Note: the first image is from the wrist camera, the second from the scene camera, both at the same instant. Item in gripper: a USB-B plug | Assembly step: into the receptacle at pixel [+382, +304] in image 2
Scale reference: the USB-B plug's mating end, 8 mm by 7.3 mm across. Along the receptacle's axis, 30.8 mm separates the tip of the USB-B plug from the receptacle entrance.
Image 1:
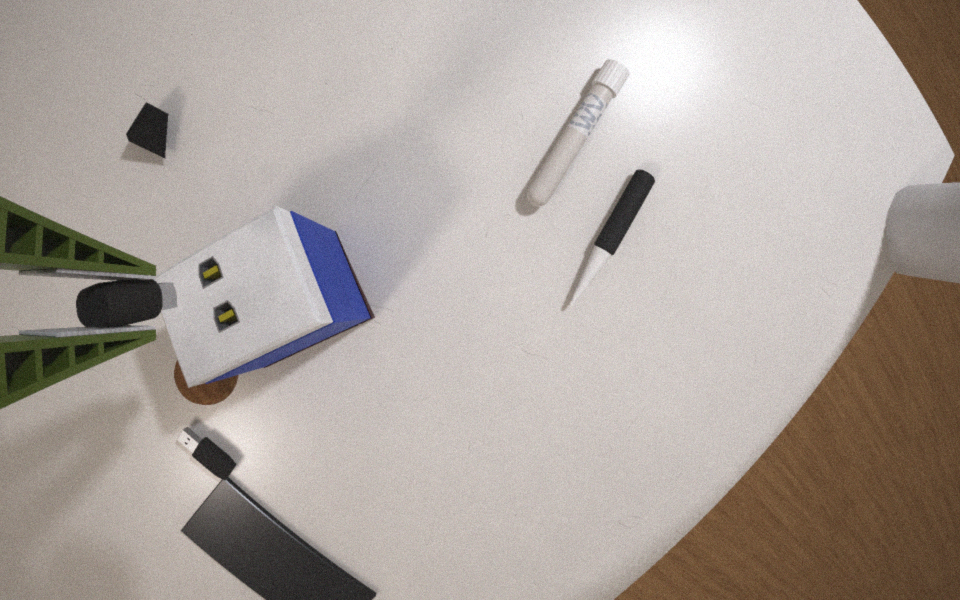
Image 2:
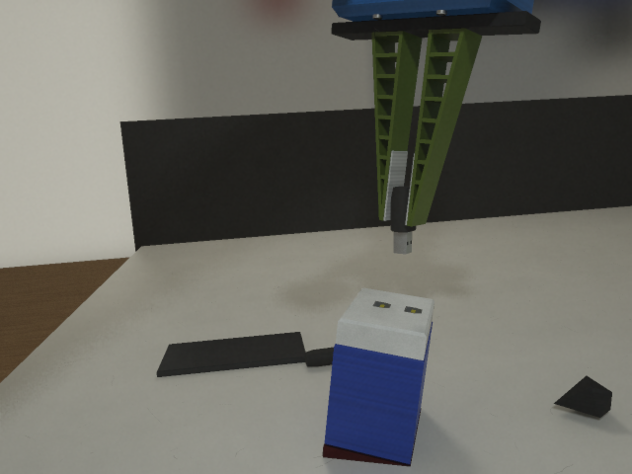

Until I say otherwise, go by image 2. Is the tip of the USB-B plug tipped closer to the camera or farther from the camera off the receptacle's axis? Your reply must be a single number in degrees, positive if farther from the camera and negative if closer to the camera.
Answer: -1

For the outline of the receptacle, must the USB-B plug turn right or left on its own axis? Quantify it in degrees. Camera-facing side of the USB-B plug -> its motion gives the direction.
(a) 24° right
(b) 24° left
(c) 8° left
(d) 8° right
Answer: a

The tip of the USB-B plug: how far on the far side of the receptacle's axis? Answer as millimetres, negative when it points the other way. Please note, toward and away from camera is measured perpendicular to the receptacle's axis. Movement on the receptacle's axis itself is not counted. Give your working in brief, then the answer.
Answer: Image 2: tip at (403, 252), receptacle at (382, 304)
Image 1: tip at (166, 294), receptacle at (224, 315)
Let g be the gap along the axis, d the offset away from image 2's camera, and s the offset to the right in image 2
s ≈ 7.8 mm
In image 2 it looks 29.1 mm out along the axis: 0.95 g + 0.31 d = 29.1
In image 1 it looks 18.3 mm out along the axis: 0.5 g + 0.77 d + 0.39 s = 18.3
Solving: g = 30.7 mm, d = -0.1 mm
Final answer: -0.1
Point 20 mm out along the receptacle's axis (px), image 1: (194, 317)
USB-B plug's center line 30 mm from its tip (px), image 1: (104, 305)
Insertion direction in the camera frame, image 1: [0.00, 0.00, 1.00]
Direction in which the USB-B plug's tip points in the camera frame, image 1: [-0.04, -0.10, 0.99]
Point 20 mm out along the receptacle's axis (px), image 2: (386, 269)
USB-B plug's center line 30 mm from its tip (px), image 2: (403, 196)
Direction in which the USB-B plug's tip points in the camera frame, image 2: [0.02, 0.98, 0.18]
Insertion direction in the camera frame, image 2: [-0.09, 0.97, 0.21]
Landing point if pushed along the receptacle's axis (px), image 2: (396, 307)
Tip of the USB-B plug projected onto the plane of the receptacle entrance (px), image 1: (216, 296)
